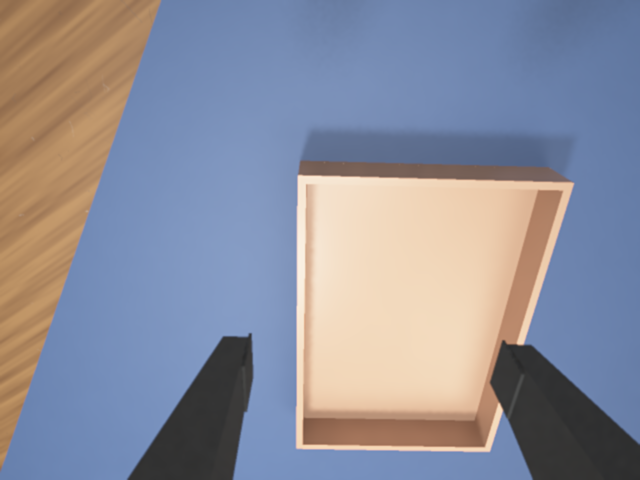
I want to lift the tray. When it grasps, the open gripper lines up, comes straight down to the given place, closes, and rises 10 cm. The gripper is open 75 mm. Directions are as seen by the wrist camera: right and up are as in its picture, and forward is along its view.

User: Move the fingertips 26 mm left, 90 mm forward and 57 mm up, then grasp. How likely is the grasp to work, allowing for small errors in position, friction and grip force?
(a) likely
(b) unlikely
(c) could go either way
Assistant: a
